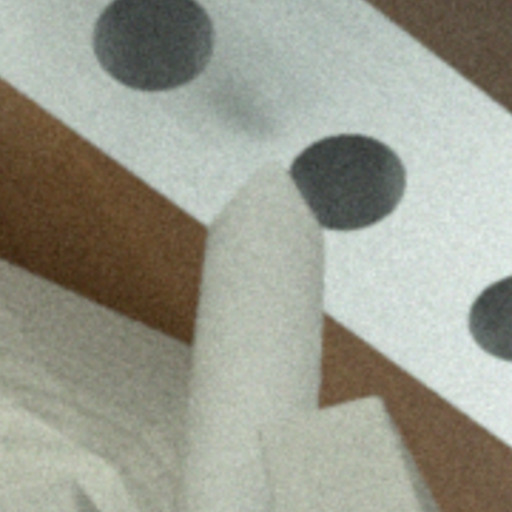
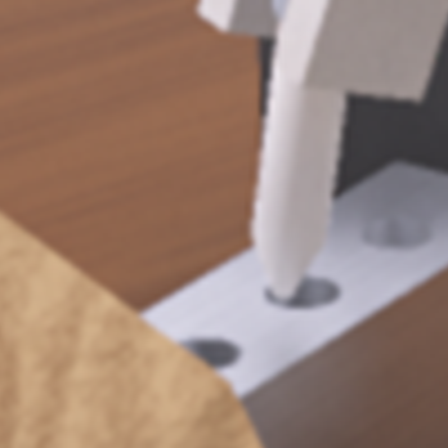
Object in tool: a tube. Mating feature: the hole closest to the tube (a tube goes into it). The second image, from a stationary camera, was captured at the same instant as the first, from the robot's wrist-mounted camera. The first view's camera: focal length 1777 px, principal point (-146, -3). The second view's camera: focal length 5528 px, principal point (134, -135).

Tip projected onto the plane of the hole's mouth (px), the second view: (282, 315)
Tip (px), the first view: (272, 172)
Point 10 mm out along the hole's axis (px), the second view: (299, 214)
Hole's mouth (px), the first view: (345, 183)
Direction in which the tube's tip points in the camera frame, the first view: [0.24, -0.59, 0.77]
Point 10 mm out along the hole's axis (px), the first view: (362, 260)
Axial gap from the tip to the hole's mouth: 2.9 mm
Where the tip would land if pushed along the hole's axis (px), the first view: (269, 151)

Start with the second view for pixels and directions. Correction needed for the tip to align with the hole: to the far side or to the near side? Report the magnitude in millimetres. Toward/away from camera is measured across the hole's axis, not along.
Far side, 6.2 mm

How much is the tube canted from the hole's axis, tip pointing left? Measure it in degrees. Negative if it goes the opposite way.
8
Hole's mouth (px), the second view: (302, 292)
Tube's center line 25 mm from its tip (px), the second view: (306, 106)
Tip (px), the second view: (281, 292)
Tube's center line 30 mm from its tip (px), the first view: (244, 486)

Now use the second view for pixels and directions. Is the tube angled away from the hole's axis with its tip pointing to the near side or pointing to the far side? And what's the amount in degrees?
Far side, 7°

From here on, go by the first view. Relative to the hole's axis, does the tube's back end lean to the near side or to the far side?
Far side

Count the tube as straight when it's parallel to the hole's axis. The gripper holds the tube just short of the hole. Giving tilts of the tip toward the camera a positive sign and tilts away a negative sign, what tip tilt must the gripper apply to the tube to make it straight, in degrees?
-6°
